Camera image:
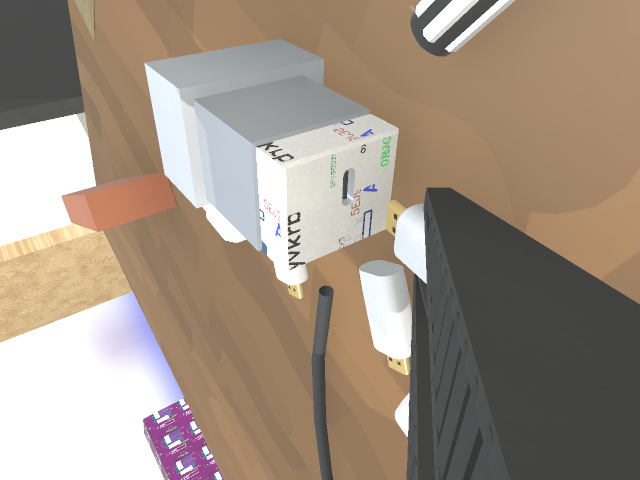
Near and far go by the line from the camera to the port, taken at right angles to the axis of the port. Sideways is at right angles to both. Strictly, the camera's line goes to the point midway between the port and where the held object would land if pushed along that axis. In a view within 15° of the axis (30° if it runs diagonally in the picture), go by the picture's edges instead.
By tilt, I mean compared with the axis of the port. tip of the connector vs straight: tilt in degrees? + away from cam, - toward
+2.9°
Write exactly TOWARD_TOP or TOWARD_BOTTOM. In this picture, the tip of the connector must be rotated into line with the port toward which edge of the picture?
TOWARD_BOTTOM
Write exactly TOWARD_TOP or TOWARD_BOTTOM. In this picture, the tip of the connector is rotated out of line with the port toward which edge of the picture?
TOWARD_TOP
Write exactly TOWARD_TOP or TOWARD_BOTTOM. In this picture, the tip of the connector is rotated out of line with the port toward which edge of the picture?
TOWARD_TOP
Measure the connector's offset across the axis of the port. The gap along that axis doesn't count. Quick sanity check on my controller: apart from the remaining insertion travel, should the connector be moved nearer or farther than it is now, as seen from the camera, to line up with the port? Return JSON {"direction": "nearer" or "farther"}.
{"direction": "nearer"}
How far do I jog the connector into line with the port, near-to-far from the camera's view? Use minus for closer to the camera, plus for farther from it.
-15.2 mm
